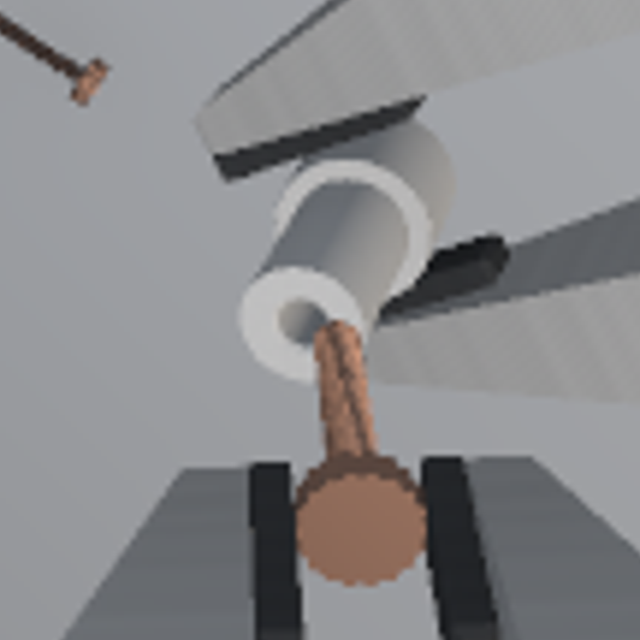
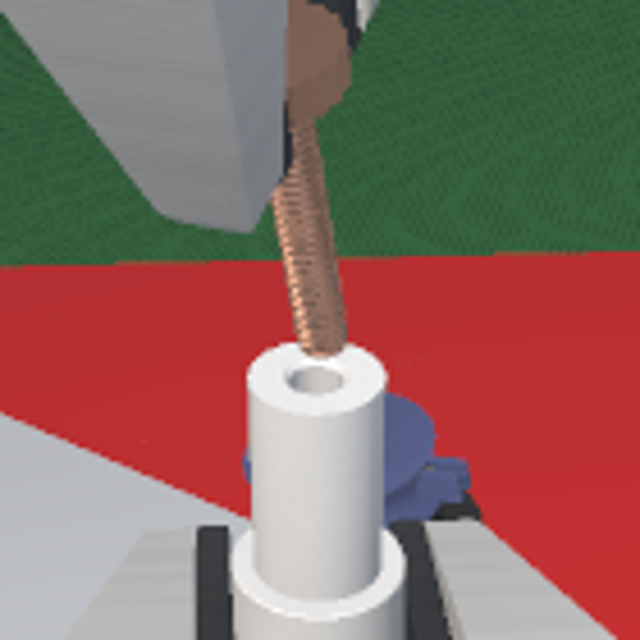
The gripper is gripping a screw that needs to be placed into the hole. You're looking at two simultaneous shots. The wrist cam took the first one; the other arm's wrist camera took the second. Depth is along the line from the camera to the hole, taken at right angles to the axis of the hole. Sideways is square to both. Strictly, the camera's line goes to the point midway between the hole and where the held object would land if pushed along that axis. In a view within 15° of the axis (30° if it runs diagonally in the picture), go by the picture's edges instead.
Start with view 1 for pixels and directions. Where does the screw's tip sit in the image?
(336, 340)
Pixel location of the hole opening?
(301, 325)
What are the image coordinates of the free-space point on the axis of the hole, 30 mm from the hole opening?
(164, 580)
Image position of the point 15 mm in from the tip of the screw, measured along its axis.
(353, 467)
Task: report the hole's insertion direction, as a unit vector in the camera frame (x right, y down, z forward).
[0.32, -0.41, 0.85]
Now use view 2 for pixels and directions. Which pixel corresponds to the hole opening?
(316, 376)
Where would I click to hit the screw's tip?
(323, 341)
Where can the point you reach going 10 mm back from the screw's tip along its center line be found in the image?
(301, 215)
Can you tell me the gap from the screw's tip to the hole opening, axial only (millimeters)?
5.0 mm
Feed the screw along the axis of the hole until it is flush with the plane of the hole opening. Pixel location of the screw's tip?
(323, 413)
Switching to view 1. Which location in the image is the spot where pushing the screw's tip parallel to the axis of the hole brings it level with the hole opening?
(355, 304)
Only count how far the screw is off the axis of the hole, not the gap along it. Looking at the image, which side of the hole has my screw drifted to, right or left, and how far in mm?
Right, 2.4 mm
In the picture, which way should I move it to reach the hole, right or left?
left
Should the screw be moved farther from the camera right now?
Yes
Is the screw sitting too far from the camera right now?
No
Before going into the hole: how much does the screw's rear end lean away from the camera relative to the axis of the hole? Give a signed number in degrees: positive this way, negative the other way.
-6.9
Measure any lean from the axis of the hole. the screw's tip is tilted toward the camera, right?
no
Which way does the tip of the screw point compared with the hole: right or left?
Left
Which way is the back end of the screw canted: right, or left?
It's canted right.
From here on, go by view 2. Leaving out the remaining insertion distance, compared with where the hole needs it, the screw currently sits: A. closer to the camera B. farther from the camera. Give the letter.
A
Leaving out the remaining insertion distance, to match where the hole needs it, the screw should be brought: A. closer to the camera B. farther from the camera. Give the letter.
B
